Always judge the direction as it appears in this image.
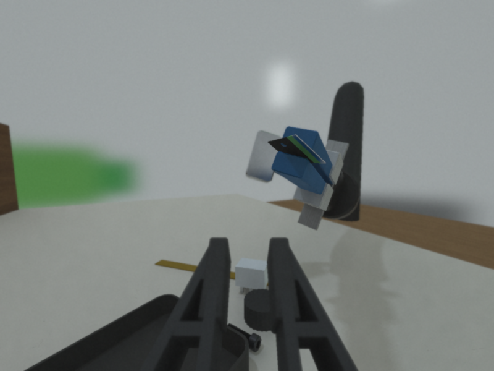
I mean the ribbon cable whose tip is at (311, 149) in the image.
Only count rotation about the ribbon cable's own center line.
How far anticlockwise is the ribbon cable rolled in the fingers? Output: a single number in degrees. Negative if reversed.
-16
